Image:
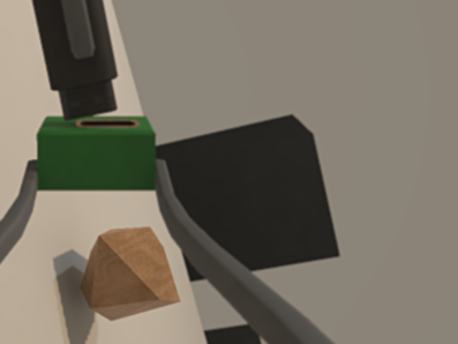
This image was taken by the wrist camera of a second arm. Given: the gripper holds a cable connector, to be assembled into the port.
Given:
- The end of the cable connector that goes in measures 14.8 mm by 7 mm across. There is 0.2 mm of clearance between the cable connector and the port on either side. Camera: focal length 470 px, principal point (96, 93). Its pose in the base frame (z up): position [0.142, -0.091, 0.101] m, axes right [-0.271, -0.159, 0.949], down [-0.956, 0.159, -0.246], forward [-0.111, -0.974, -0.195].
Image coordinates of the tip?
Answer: (90, 114)
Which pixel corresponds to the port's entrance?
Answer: (107, 123)
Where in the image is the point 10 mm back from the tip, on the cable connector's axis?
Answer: (83, 78)
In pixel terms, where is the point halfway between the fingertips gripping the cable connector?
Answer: (84, 57)
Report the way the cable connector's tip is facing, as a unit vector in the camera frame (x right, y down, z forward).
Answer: [0.20, 0.98, 0.09]
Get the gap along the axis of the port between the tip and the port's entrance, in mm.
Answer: 3 mm
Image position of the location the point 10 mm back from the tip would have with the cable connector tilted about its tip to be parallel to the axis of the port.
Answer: (90, 78)
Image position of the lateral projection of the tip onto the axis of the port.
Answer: (107, 113)
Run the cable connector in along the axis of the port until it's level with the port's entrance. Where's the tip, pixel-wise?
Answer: (90, 124)
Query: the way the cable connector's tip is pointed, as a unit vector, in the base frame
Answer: [-1.00, 0.04, -0.07]
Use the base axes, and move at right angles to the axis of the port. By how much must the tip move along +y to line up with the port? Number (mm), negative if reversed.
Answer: -2
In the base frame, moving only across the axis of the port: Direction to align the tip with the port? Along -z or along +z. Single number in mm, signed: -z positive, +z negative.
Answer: -4
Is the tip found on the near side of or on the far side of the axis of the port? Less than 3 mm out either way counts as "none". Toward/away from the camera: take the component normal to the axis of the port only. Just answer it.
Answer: none
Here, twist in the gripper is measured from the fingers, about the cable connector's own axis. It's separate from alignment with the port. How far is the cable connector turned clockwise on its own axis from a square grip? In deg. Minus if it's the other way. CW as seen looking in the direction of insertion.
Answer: 6
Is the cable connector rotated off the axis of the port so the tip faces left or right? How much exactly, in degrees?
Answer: Right, 11°
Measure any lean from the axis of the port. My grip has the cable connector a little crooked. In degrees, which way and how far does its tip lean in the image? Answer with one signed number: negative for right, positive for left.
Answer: -11°
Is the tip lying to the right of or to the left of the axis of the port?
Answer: Left
